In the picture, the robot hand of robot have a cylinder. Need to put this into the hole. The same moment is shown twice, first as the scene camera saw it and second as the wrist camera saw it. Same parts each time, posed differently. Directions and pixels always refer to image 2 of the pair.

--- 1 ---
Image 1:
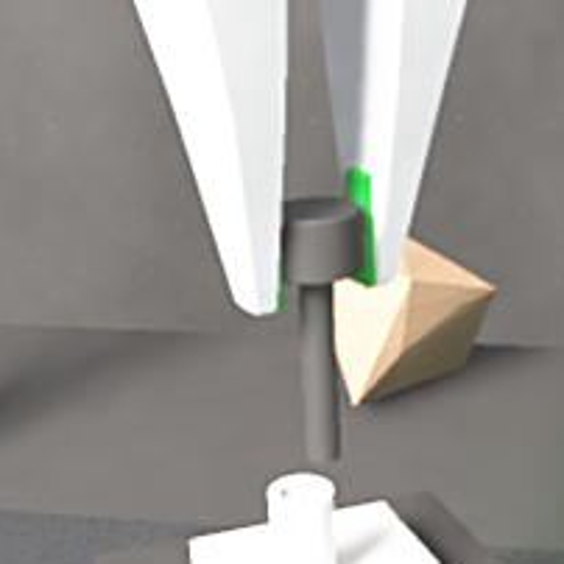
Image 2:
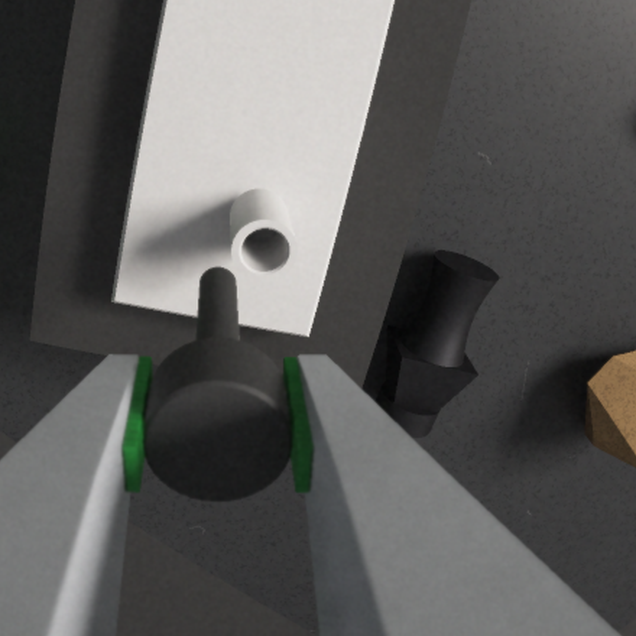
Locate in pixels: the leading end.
[217, 284]
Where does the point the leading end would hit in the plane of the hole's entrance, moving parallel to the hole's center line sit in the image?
[217, 277]
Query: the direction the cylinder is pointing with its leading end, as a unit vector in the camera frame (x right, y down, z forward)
[-0.01, -0.35, 0.94]
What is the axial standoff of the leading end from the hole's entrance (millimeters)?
3.2

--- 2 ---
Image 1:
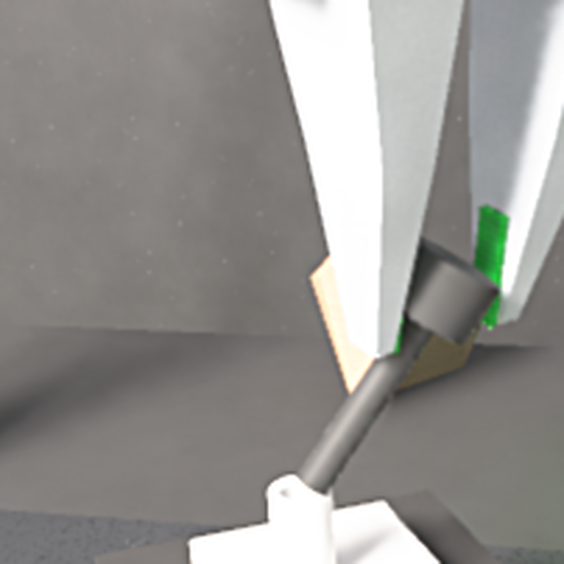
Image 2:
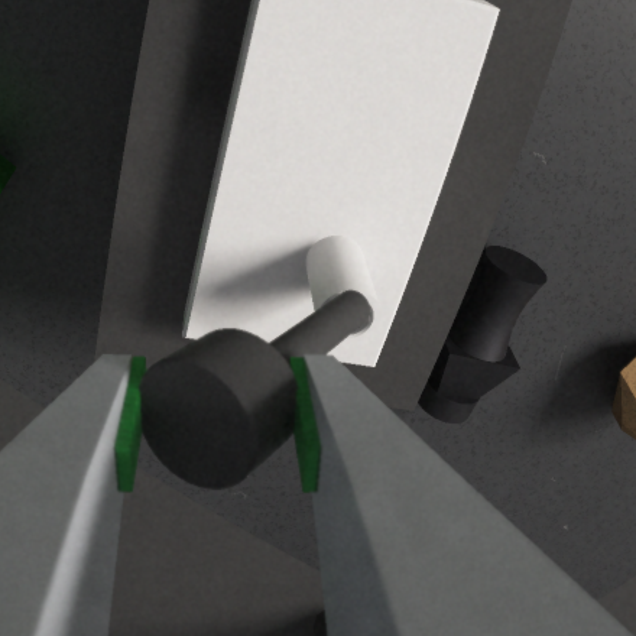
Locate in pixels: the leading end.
[352, 308]
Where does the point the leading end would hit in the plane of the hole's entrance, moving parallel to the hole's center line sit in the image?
[350, 300]
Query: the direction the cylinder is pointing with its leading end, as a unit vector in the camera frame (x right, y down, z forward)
[0.53, -0.22, 0.82]
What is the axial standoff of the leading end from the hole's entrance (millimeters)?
2.7

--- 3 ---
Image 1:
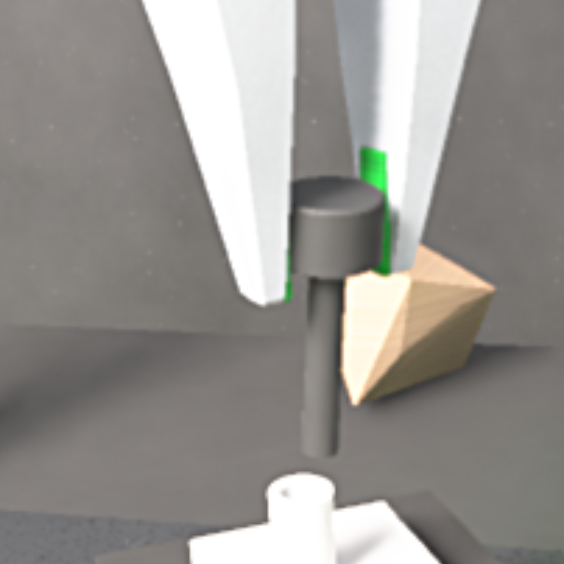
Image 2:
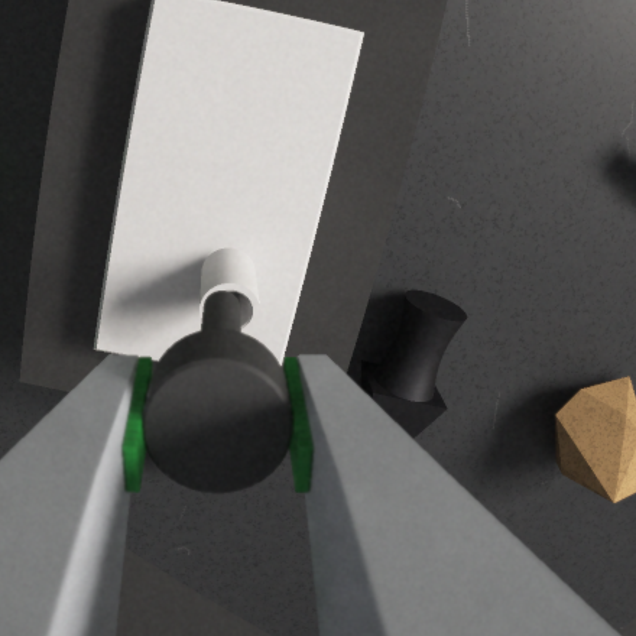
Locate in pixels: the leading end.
[221, 308]
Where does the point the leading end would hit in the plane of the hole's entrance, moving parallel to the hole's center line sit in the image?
[221, 286]
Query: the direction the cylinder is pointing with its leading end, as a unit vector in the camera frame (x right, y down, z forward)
[0.00, -0.21, 0.98]
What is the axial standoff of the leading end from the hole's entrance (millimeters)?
11.1

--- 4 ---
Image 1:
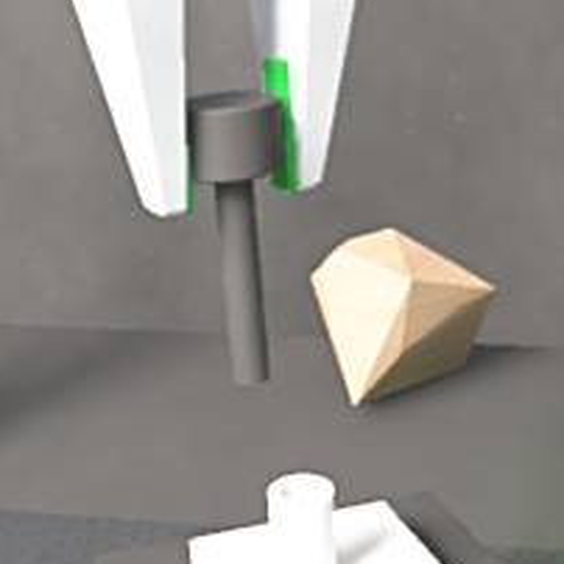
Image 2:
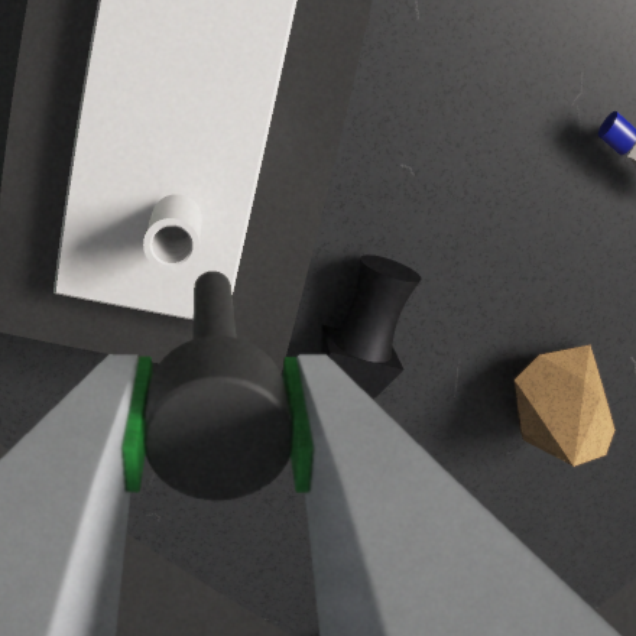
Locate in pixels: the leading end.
[212, 288]
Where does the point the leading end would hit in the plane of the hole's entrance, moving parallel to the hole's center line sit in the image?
[213, 243]
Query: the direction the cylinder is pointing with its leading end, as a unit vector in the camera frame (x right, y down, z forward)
[-0.03, -0.32, 0.95]
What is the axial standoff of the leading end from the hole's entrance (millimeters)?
27.2
